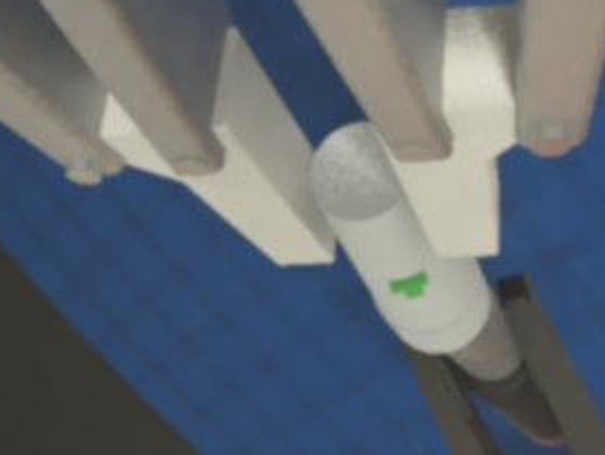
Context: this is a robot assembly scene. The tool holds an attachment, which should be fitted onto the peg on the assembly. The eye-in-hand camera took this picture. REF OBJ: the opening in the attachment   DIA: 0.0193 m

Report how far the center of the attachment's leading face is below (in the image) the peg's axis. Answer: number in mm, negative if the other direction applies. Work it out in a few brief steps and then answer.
Leading end at (439,303), peg at (456,309)
Gap along the axis ≈ 10.1 mm
Pushed straight on, it lands at (452,317)
Its miss has a component of 8.1 px down in the image
Scale that way ≈ 4.22 px/mm
Offset = 8.1 / 4.22 = 1.9 mm
So: 1.9
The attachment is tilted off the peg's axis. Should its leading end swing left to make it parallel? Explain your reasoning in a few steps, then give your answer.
Leading end at (439,303)
50 mm back along its center line: (389,219)
If it were straight, that would be at (352,211)
The difference has a component of 37.2 px right
At about 5.54 px/mm, that's 37.2 / 5.54 = 6.7 mm
Its rear end leans asin(6.7 / 50) = 8° that way, so its leading end points left
So: No
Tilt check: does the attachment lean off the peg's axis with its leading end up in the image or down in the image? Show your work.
Leading end at (439,303)
50 mm back along its center line: (389,219)
If it were straight, that would be at (352,211)
The difference has a component of 8.7 px down in the image
At about 5.63 px/mm, that's 8.7 / 5.63 = 1.5 mm
Its rear end leans asin(1.5 / 50) = 2° that way, so its leading end points up in the image
So: Up
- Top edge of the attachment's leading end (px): (443,255)
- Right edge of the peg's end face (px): (494,308)
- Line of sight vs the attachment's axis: 19°
